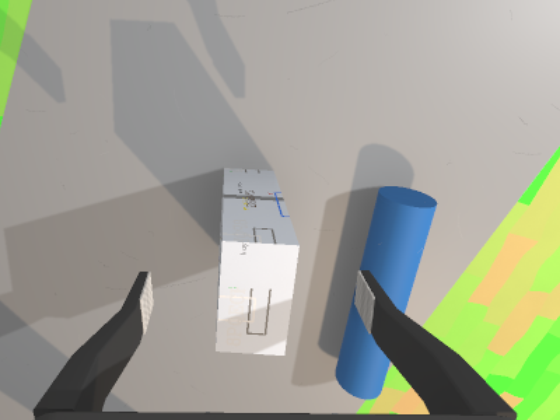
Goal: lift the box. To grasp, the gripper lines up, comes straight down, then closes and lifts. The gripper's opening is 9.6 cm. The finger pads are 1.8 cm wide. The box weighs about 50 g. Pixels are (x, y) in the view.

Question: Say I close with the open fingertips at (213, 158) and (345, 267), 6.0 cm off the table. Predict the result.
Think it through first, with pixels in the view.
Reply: Way in: clear.
The fingers overlap it by 3.7 cm from their tips.
They meet a corner or a slope.
That's too steep for friction to hold.
Answer: It slips out as the fingers close.
